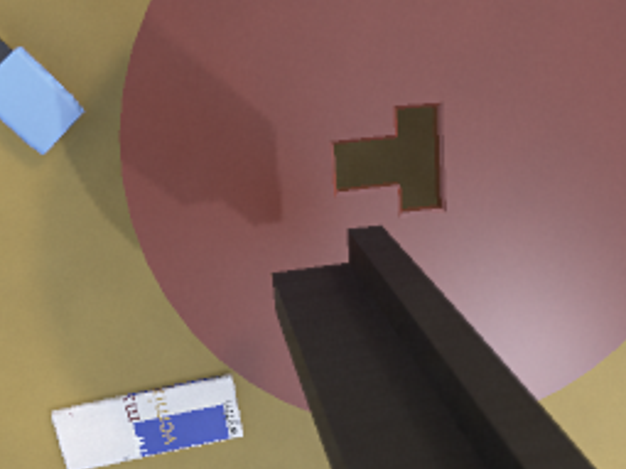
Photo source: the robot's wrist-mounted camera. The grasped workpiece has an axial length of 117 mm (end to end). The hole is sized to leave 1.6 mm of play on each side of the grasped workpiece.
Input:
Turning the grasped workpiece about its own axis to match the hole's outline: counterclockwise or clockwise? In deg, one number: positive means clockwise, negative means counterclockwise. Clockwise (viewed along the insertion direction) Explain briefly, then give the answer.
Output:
Across its tip, its midline runs from (277, 291) to (378, 277)
Matched to the hole, that would run from (277, 291) to (378, 276)
So it's rolled about 1° clockwise
Answer: -1

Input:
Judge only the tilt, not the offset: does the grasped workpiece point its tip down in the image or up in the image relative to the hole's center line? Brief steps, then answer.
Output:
Tip at (328, 283)
50 mm back along its center line: (383, 383)
If it were straight, that would be at (384, 372)
The difference has a component of 11.4 px down in the image
At about 5.79 px/mm, that's 11.4 / 5.79 = 2.0 mm
Its tail end leans asin(2.0 / 50) = 2° that way, so its tip points up in the image
Answer: up

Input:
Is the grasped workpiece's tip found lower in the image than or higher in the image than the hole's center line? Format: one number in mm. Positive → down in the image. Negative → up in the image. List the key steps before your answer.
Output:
Tip at (328, 283), hole at (389, 163)
Gap along the axis ≈ 36.4 mm
Pushed straight in, it lands at (303, 243)
Its miss has a component of 72.3 px down in the image
Scale that way ≈ 3.88 px/mm
Offset = 72.3 / 3.88 = 18.6 mm
Answer: 18.6
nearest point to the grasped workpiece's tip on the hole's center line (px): (430, 188)
